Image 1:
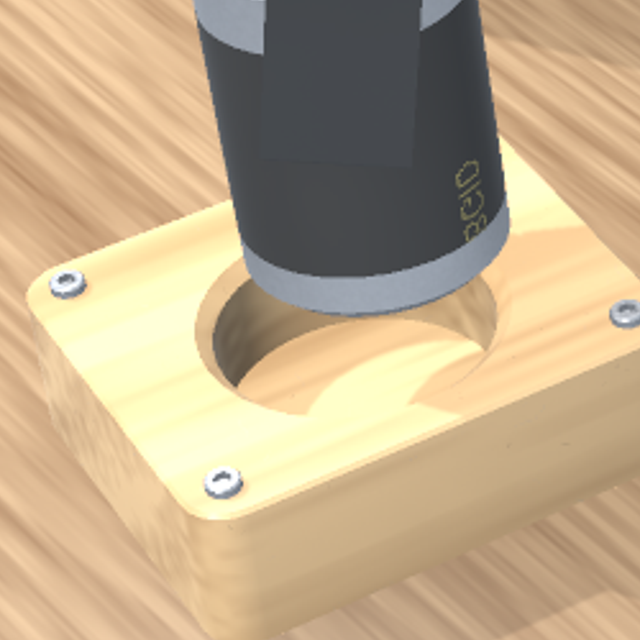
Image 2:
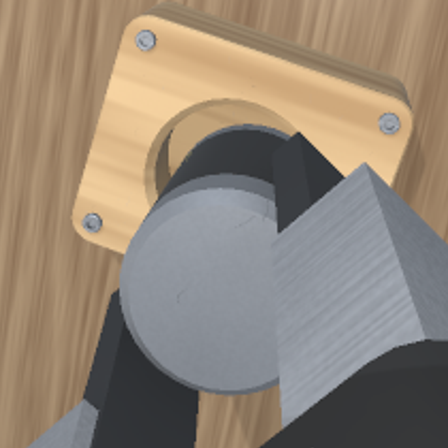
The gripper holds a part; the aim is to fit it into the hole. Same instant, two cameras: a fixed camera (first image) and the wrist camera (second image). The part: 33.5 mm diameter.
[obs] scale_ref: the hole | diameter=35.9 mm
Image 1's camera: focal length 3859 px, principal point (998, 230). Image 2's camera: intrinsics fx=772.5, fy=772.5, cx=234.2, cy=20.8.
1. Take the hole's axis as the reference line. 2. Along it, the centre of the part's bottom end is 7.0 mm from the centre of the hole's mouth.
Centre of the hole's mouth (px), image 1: (353, 314)
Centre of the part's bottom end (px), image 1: (379, 249)
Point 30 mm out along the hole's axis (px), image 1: (326, 124)
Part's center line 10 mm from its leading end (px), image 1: (368, 183)
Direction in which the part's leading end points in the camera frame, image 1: [0.05, 0.83, 0.56]
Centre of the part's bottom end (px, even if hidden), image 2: (250, 198)
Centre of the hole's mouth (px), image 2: (230, 184)
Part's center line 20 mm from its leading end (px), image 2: (241, 232)
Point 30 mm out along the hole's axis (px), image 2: (206, 245)
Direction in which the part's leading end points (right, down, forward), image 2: [0.11, -0.09, 0.99]
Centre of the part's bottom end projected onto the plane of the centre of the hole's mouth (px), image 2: (254, 185)
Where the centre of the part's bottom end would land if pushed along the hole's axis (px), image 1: (385, 292)
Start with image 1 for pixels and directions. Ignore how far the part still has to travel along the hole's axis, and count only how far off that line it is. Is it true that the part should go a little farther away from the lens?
No
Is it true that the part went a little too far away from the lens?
Yes
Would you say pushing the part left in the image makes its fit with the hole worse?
No
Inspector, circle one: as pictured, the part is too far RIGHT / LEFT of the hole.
Right
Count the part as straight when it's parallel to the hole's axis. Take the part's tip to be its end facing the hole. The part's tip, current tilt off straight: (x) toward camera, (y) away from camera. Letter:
x
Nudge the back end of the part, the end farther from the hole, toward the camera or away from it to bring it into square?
Toward the camera
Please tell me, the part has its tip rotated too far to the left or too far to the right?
Too far to the right.
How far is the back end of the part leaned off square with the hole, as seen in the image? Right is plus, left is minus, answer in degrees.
-2°
